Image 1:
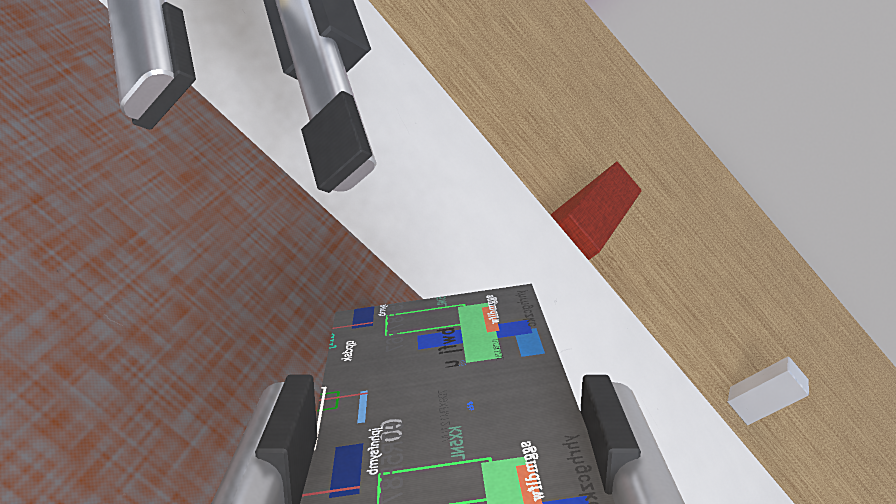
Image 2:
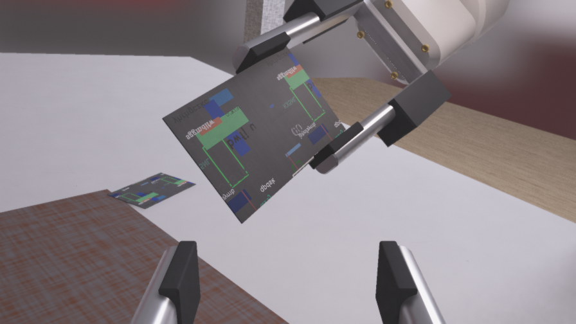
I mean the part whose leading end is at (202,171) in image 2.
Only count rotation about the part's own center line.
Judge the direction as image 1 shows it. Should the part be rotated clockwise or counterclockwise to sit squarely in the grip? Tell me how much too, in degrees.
clockwise, 7.6 deg

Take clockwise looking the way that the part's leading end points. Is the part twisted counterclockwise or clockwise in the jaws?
counterclockwise
